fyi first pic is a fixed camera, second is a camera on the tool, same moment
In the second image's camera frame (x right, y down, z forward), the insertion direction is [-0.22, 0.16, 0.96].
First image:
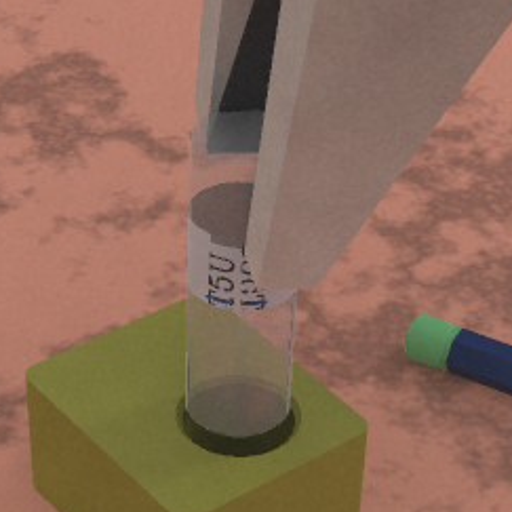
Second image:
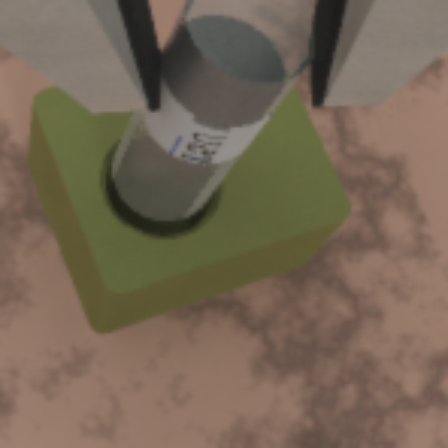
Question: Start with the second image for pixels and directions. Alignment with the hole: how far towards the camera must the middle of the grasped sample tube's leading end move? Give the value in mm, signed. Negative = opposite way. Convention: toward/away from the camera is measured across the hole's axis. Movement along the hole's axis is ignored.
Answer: 0
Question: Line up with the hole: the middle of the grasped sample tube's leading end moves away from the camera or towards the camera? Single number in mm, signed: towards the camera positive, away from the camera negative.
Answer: 0
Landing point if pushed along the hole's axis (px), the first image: [237, 416]
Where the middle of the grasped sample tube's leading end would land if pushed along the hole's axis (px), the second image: [159, 179]
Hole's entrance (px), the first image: [238, 414]
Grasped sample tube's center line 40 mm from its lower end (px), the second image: [234, 54]
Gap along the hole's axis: 2 mm
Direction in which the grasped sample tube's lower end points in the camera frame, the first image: [-0.05, 0.76, 0.65]
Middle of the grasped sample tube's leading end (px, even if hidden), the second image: [161, 175]
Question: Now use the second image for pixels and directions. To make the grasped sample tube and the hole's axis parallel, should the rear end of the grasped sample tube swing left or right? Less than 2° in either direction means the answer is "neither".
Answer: Left
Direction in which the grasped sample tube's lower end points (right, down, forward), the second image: [-0.28, 0.13, 0.95]
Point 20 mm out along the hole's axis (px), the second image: [184, 125]
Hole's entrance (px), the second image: [161, 181]
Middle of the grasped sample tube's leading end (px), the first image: [237, 408]
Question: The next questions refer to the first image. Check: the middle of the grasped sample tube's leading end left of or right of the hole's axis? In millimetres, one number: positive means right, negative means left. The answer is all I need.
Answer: 0
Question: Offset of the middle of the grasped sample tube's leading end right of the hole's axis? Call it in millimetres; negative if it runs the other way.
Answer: 0
